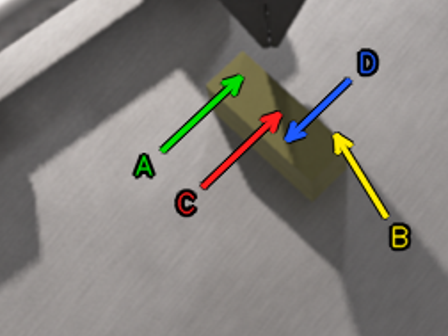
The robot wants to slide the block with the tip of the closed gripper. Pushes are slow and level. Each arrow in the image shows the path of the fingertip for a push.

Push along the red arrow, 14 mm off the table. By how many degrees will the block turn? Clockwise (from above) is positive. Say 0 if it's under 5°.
35
